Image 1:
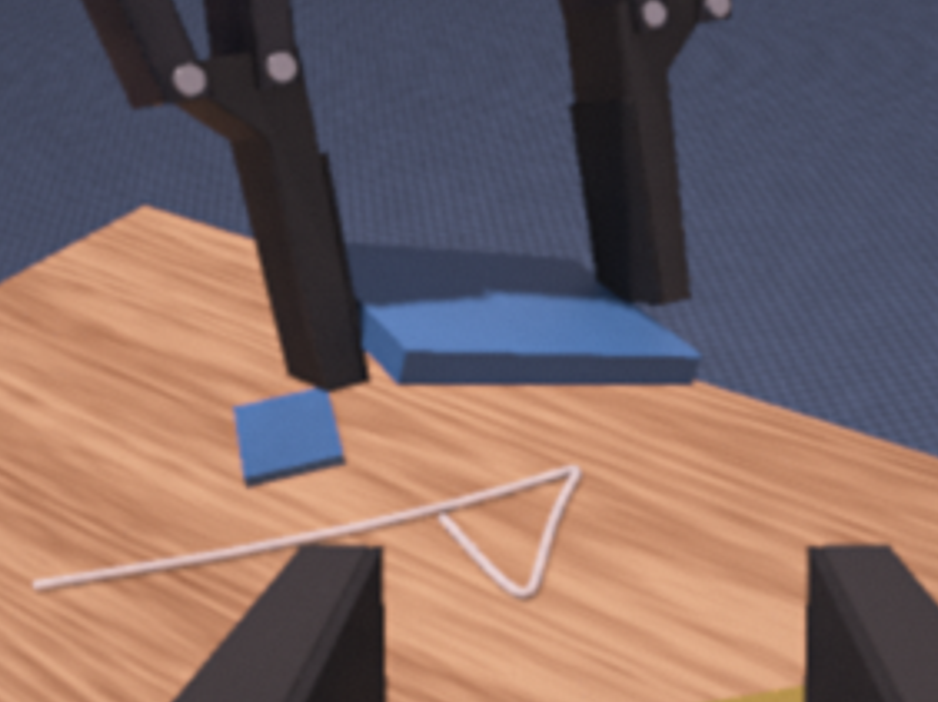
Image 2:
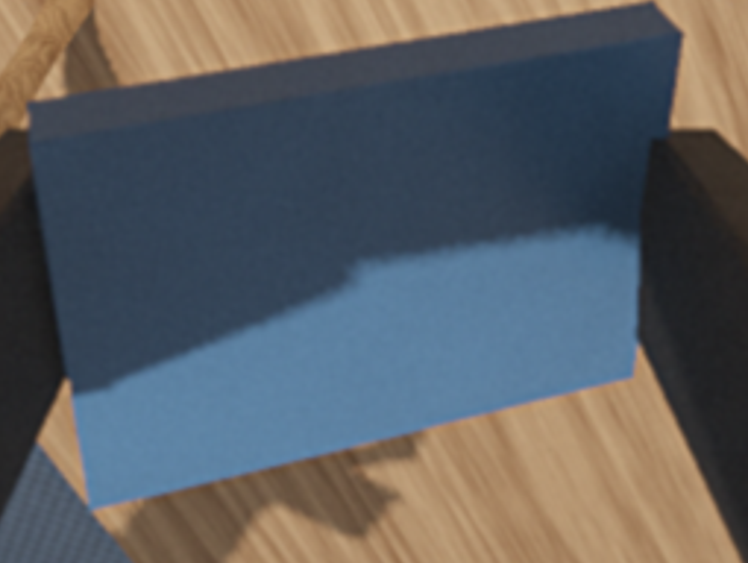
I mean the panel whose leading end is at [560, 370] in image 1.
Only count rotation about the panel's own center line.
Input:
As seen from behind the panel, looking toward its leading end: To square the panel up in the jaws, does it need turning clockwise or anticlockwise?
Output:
clockwise
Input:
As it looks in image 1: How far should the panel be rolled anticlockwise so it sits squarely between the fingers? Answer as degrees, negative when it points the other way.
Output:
16.2
